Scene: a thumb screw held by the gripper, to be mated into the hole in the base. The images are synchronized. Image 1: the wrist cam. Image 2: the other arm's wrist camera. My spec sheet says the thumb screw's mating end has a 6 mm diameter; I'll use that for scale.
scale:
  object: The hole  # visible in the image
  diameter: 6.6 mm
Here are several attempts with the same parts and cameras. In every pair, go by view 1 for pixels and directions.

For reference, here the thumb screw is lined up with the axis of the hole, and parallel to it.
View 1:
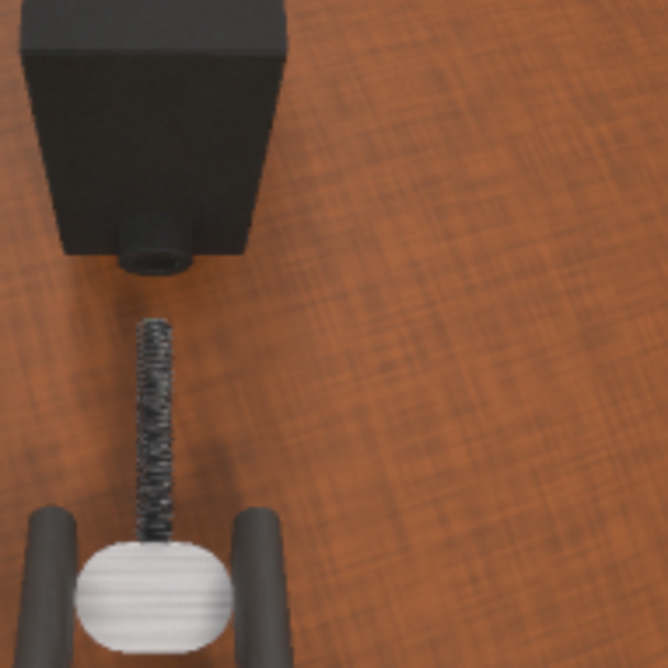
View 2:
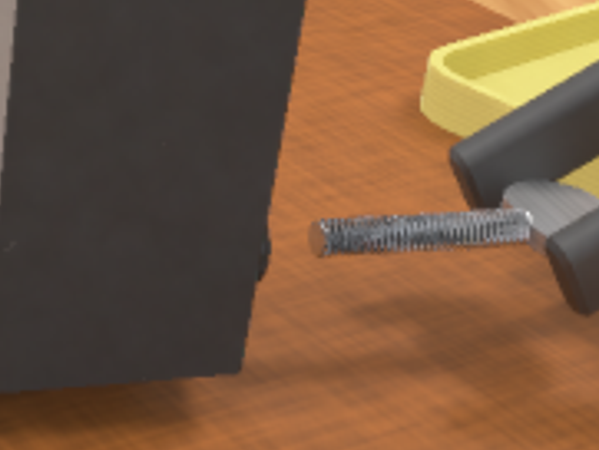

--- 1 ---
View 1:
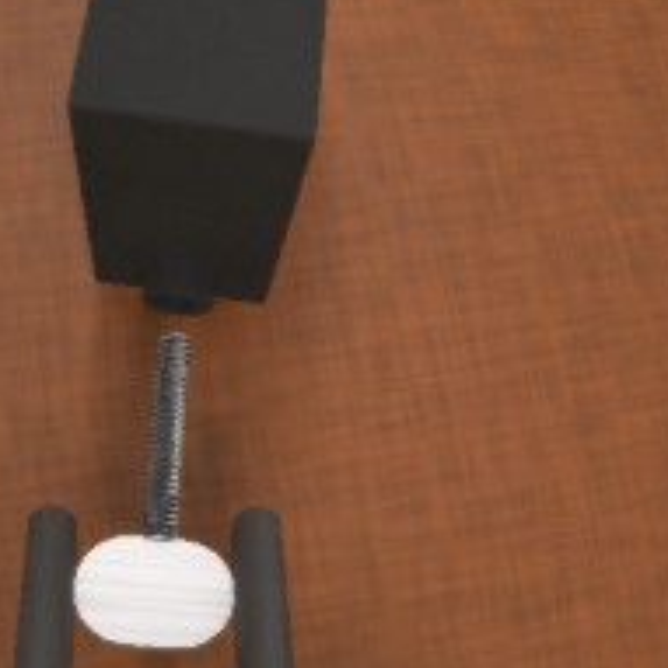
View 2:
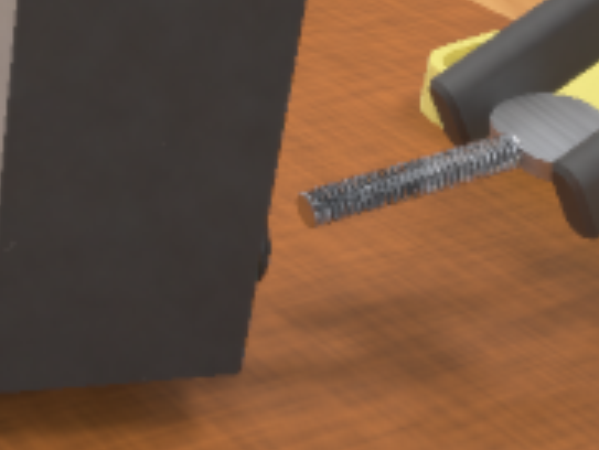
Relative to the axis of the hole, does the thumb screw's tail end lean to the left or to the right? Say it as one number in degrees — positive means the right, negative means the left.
3

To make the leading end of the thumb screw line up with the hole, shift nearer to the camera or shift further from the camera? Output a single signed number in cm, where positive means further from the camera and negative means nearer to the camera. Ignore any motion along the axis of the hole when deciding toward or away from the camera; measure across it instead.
0.4

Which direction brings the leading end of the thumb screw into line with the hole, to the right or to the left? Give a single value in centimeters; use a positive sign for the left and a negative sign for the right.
0.1

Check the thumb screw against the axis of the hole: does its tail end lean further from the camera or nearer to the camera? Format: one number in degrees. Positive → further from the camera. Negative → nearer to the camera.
-12

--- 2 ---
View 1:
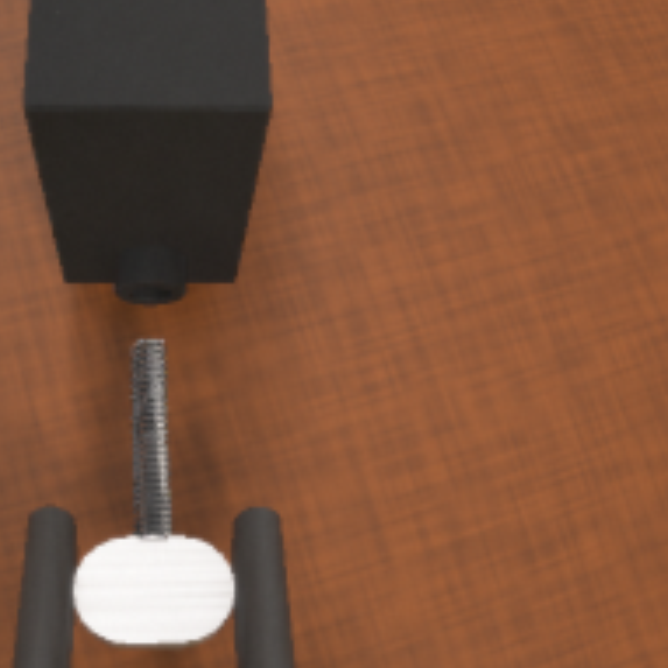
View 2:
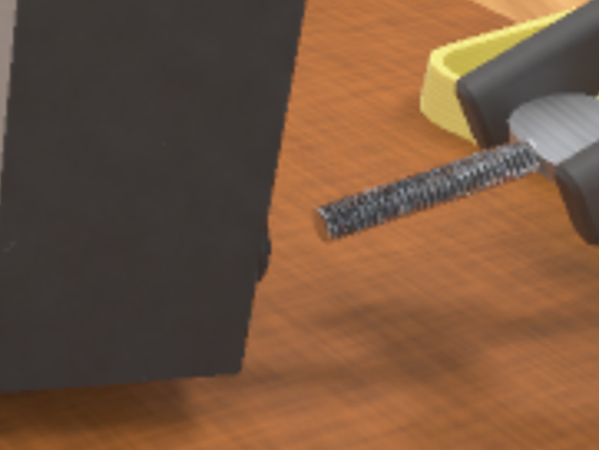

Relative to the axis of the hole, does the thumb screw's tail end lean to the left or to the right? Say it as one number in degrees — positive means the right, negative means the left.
1

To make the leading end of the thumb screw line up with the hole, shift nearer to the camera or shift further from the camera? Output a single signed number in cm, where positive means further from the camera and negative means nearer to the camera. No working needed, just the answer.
0.2

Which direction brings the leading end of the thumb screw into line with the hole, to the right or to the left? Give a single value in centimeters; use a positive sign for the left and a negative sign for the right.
0.0

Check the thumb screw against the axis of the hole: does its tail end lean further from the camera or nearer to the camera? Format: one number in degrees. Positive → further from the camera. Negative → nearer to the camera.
-16
